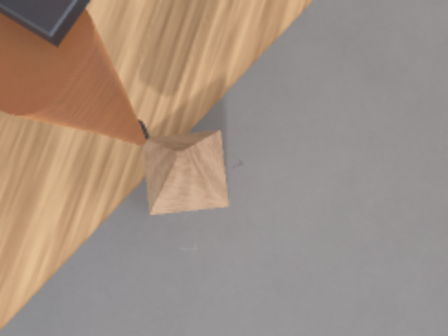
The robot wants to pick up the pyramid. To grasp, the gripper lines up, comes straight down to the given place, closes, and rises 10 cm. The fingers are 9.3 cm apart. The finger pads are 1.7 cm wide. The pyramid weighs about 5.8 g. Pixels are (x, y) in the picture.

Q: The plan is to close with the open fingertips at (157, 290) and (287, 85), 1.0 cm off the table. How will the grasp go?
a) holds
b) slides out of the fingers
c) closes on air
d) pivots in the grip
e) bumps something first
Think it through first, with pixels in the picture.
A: Way in: clear.
The fingers overlap it by 0.8 cm from their tips.
They meet a corner or a slope.
That's too steep for friction to hold.
Answer: b
